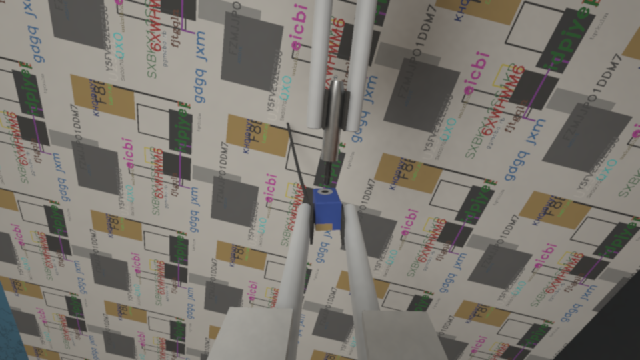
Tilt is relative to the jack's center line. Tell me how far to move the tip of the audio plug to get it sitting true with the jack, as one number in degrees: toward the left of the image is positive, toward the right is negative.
-5°
